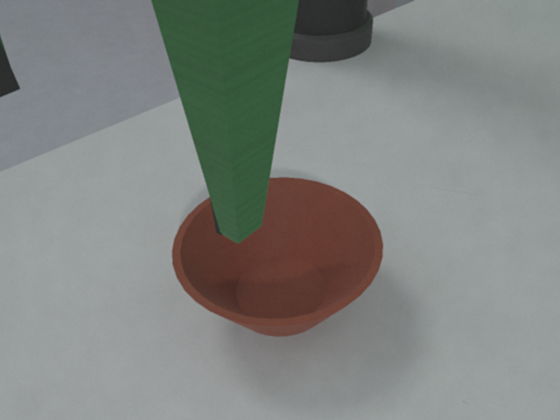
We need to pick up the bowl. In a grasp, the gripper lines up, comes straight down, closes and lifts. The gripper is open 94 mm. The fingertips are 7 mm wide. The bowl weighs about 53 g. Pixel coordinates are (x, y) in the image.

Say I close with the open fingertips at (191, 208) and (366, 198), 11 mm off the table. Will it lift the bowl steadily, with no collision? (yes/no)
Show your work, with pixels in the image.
Way in: clear.
Between the pads: nothing. They close 6 mm to the side of it.
Answer: no
